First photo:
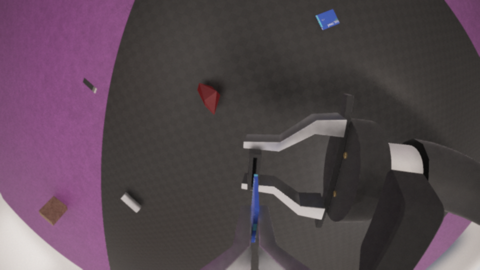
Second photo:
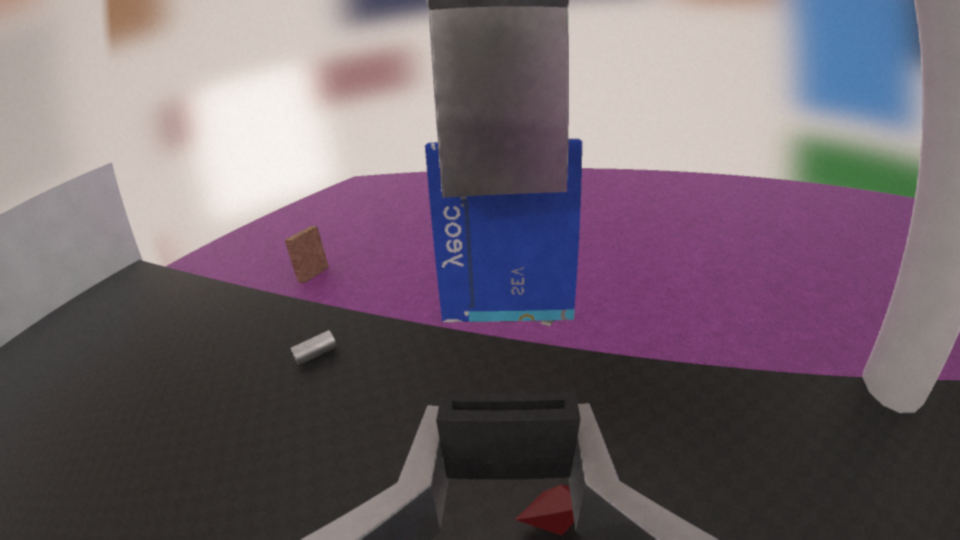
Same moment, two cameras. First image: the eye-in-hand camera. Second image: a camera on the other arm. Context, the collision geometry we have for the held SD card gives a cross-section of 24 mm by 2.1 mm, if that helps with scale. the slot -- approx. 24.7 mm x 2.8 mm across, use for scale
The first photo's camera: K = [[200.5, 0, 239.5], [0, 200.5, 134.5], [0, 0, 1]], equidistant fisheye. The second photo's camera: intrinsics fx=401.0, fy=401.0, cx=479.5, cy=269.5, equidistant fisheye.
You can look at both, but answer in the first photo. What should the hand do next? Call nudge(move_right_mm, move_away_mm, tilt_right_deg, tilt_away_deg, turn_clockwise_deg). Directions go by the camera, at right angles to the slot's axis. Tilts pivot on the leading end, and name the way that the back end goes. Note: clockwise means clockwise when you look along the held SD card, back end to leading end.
nudge(-0.1, 0.1, 0, 0, 0)
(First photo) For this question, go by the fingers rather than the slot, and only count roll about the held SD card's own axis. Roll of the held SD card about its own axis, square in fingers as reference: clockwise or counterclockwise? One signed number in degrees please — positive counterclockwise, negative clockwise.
-5
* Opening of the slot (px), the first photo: (254, 173)
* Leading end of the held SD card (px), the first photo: (254, 190)
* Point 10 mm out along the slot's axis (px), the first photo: (254, 180)
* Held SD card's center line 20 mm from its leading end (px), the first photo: (254, 211)
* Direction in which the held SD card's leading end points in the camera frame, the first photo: [0.05, -0.32, 0.95]
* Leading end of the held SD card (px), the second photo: (507, 318)
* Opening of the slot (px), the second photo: (508, 405)
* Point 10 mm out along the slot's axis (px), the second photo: (508, 370)
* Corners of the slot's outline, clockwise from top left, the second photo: (452, 401), (564, 399), (566, 408), (450, 410)
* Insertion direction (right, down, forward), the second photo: [0.05, 0.90, 0.44]
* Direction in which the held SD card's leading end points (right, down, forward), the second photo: [0.05, 0.90, 0.44]
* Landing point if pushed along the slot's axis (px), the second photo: (508, 405)
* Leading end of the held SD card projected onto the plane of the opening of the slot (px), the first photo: (254, 173)
